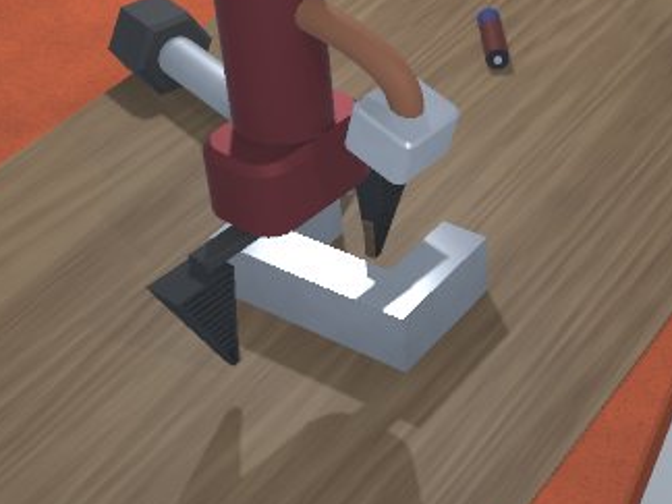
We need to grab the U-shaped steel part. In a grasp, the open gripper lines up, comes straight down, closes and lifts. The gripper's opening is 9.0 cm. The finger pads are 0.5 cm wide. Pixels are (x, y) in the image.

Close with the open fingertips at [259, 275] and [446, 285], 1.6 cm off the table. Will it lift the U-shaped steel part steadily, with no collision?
No.
